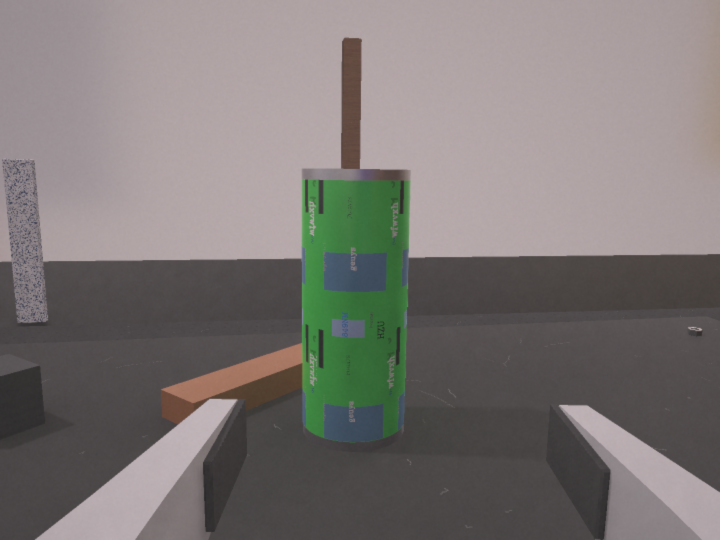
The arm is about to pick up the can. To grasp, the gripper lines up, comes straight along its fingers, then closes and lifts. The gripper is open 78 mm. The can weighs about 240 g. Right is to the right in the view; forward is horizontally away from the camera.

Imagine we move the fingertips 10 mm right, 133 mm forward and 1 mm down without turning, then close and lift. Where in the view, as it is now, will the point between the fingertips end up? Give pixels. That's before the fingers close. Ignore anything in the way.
[400, 309]

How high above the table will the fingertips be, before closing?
66 mm

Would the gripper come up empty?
Yes

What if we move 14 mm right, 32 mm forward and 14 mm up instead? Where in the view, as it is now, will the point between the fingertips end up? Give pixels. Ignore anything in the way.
[434, 342]

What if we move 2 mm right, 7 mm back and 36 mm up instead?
[411, 299]
